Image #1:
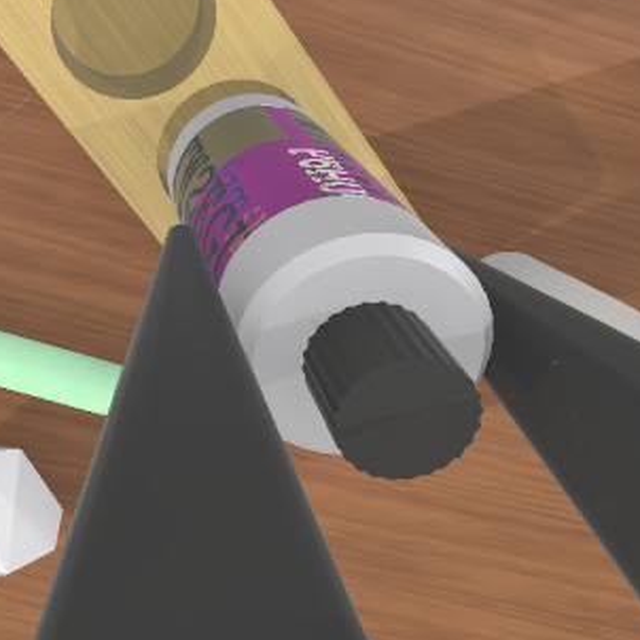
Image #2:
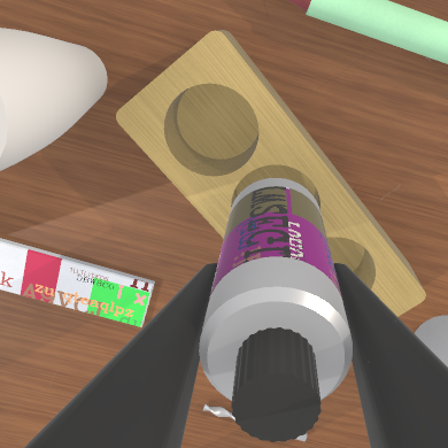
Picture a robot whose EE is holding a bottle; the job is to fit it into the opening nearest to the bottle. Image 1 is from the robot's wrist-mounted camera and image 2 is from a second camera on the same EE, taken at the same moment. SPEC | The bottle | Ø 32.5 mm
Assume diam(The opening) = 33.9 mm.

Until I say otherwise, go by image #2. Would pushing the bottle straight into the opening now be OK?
Yes. It's lined up and straight, so slide it straight in.
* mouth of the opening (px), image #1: (235, 155)
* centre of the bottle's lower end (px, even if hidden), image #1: (245, 168)
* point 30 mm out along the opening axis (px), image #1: (269, 209)
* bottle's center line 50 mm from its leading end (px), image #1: (320, 284)
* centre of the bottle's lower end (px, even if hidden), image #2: (275, 218)
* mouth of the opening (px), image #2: (275, 207)
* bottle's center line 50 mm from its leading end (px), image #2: (275, 303)
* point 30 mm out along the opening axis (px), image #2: (275, 245)
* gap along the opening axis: 9 mm
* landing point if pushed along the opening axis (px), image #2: (275, 208)
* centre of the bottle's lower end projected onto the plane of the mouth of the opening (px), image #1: (236, 153)
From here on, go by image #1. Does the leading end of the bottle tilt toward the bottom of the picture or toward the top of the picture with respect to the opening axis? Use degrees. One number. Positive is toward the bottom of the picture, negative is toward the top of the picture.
0
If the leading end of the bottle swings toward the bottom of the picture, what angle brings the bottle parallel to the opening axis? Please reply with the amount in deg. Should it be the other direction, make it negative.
0
